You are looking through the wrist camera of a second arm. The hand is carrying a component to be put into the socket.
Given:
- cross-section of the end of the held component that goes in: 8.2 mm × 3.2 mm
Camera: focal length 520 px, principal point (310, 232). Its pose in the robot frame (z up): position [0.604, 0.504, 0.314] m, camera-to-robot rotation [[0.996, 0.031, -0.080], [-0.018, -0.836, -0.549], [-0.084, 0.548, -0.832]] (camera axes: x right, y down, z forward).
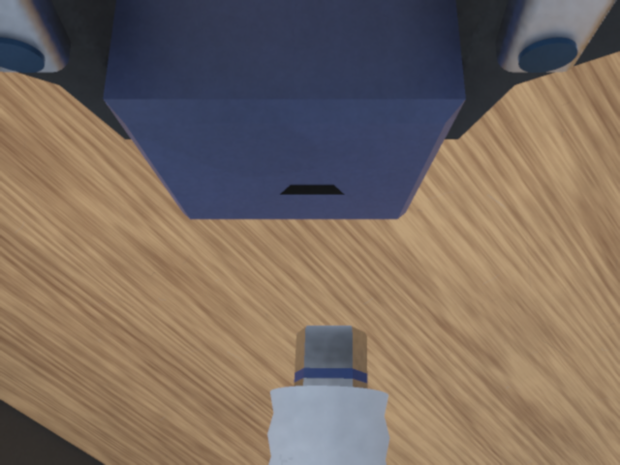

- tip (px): (330, 329)
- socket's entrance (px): (312, 189)
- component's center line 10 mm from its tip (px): (328, 422)
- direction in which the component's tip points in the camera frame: [0.03, -0.91, 0.41]
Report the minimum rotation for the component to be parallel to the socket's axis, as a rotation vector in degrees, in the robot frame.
[7, 1, 1]
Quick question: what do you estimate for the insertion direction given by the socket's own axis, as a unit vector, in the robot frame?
[-0.05, 0.64, -0.77]
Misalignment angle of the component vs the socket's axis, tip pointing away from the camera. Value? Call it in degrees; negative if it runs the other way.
7
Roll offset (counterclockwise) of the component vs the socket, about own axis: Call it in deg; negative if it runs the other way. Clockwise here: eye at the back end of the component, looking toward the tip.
7
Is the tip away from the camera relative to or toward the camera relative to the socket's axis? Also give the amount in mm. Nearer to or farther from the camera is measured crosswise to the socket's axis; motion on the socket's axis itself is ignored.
toward, 2.2 mm
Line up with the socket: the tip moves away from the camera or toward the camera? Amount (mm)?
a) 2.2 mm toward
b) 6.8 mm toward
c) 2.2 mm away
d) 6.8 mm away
c
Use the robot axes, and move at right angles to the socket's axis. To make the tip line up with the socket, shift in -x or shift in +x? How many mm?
-x, 2.2 mm
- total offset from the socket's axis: 3.0 mm
